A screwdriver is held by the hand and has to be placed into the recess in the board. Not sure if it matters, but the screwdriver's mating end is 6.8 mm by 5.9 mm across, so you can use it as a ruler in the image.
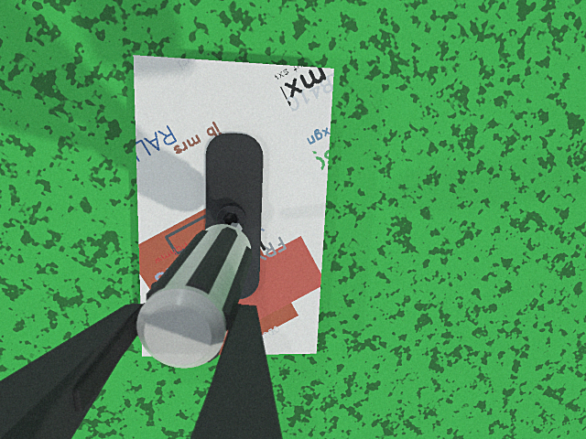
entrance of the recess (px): x=230, y=220
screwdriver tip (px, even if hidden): x=235, y=228

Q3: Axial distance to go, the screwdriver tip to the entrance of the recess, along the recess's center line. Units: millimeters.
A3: Unclear from nearly end-on: roughly 0 to 19 mm. A look from the side would settle it.
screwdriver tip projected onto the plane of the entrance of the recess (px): x=236, y=224

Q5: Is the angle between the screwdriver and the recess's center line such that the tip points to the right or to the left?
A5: right

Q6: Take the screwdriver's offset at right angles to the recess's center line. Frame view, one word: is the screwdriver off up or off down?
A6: down

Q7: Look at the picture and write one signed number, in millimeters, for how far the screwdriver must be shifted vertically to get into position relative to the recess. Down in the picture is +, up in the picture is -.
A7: -2.6 mm

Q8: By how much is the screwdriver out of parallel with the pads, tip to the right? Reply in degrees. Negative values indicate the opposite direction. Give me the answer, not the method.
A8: 0

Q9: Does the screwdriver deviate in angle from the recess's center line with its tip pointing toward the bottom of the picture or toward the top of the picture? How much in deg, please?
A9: 3° up

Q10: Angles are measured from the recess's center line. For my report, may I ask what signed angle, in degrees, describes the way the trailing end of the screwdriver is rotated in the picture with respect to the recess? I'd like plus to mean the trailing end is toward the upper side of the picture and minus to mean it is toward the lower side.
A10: -3°
